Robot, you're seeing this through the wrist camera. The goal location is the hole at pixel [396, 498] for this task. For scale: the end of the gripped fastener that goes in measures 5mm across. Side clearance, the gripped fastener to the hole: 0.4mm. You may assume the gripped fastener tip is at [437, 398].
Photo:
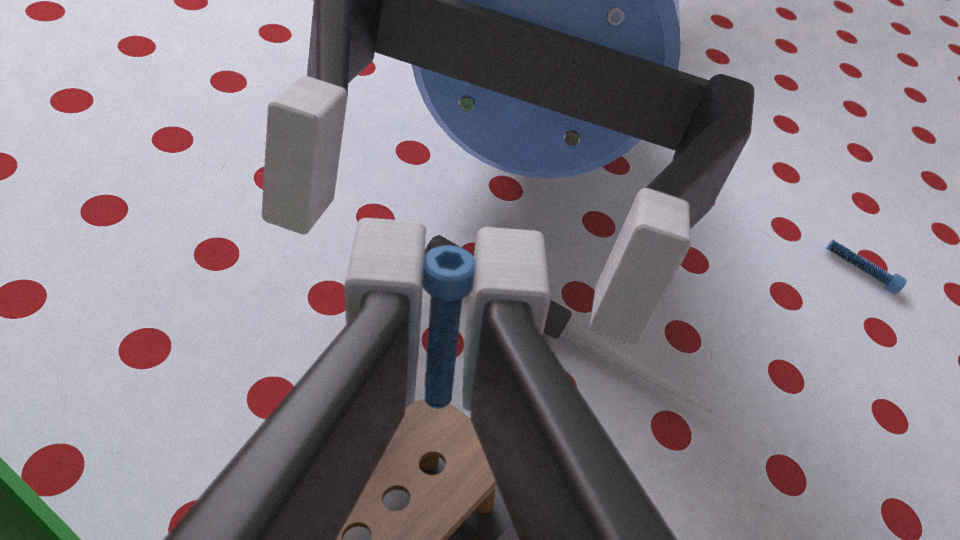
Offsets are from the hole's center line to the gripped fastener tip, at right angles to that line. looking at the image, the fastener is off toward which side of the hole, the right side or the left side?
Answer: the right side
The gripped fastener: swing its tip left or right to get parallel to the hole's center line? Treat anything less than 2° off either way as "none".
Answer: right
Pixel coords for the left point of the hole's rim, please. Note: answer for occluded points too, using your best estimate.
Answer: [381, 499]
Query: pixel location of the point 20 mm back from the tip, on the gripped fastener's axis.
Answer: [444, 317]
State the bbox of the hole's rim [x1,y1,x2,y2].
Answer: [381, 485, 410, 511]
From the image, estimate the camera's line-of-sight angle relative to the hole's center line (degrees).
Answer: 30.6
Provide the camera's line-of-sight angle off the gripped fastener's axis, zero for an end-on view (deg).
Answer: 38.0
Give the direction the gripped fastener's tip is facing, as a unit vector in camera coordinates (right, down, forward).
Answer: [-0.09, 0.74, 0.66]
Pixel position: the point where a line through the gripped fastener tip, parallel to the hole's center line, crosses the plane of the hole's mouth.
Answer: [438, 498]
